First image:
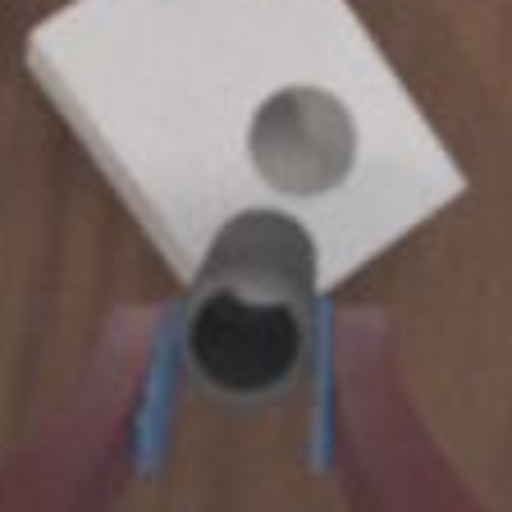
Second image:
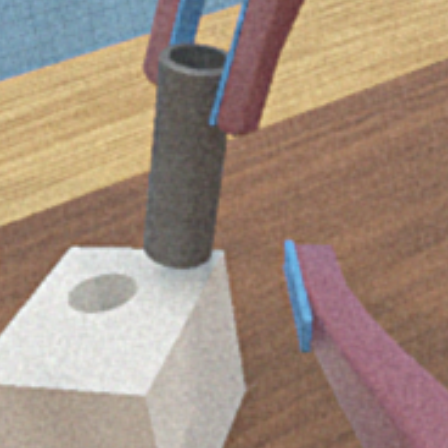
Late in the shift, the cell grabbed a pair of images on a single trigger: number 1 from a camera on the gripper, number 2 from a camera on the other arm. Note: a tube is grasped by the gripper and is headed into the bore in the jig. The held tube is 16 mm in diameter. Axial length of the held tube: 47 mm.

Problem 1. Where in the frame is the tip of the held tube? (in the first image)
[262, 262]
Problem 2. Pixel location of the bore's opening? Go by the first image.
[303, 141]
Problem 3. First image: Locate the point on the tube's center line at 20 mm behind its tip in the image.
[256, 290]
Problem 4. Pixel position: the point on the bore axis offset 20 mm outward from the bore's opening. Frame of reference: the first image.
[334, 134]
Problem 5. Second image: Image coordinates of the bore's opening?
[102, 292]
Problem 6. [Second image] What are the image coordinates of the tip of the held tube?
[177, 248]
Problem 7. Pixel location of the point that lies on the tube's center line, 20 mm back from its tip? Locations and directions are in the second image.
[186, 172]
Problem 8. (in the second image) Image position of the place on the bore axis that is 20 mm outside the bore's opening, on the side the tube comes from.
[84, 215]
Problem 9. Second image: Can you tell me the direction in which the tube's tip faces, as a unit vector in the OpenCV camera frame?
[-0.10, 0.83, 0.55]
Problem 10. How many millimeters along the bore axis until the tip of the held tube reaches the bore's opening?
6.0 mm
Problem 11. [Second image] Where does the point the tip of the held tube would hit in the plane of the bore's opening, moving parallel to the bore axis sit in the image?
[181, 271]
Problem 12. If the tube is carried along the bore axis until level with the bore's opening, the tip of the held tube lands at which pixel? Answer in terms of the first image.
[255, 261]
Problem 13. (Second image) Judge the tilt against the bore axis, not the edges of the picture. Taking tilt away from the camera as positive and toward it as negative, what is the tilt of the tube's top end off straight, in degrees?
-7.1°
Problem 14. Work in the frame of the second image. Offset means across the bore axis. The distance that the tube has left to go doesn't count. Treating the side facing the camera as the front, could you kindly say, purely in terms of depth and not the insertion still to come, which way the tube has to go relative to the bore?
Toward the front
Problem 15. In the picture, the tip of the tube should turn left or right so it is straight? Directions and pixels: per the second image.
right
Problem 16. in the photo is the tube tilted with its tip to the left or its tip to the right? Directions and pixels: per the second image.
left
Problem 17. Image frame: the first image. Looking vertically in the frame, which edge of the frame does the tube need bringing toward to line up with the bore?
The top edge
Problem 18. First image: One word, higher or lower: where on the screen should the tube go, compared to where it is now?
higher
